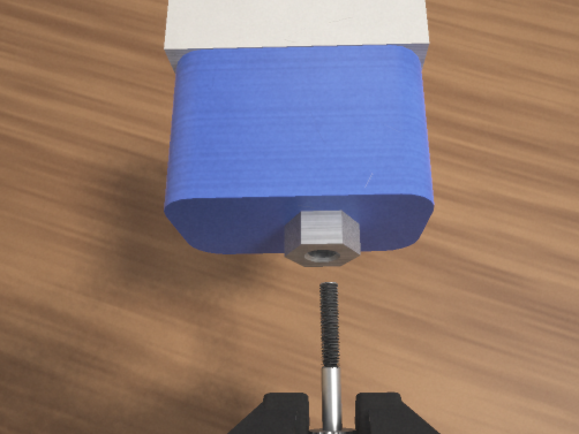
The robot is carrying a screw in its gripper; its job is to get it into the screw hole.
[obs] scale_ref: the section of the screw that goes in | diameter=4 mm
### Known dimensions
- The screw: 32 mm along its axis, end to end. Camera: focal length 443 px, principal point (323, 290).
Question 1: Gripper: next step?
Tilt the screw's tail end 3 degrees closer to the camera, pivoting on its leading end. Move the screw 1.1 mm left and 13.1 mm closer to the camera. Then slide it straight in.
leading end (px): (328, 283)
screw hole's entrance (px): (322, 256)
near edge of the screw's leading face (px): (328, 281)
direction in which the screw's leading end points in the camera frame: [-0.02, -0.98, 0.21]
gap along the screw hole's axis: 1.3 mm
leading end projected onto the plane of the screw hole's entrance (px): (328, 277)
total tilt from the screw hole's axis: 3 degrees
